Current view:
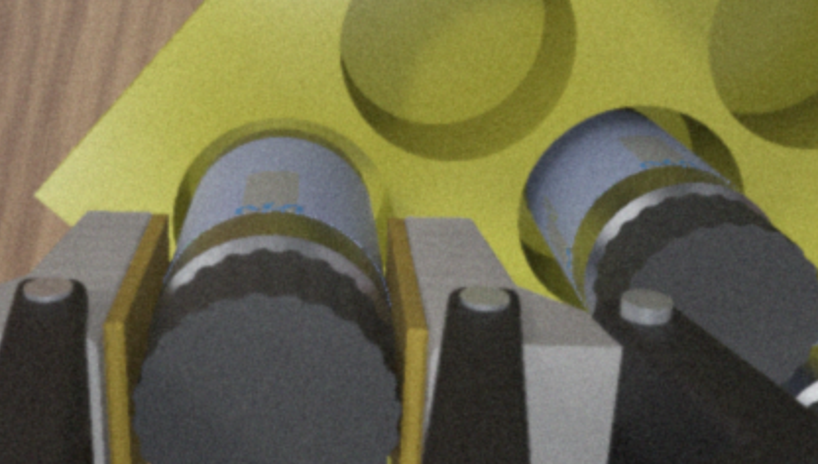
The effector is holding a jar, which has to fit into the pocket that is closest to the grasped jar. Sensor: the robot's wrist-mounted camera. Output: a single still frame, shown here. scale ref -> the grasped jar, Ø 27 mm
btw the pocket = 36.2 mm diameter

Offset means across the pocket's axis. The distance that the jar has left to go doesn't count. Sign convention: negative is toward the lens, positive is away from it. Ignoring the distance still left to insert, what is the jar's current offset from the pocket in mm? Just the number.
-5
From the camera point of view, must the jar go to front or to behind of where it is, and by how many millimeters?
To behind, 5 mm
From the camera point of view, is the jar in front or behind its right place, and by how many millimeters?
In front, 5 mm
